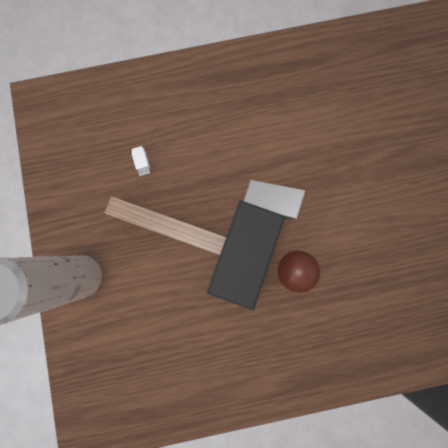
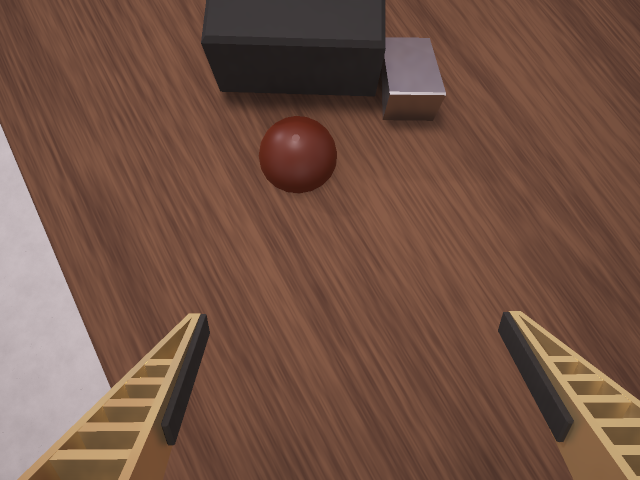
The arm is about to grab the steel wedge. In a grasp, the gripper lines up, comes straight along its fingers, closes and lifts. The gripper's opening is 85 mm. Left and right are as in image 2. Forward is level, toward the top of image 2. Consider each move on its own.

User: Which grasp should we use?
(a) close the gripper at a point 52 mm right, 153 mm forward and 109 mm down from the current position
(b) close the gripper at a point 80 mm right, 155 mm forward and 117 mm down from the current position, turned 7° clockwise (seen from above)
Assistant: (a)
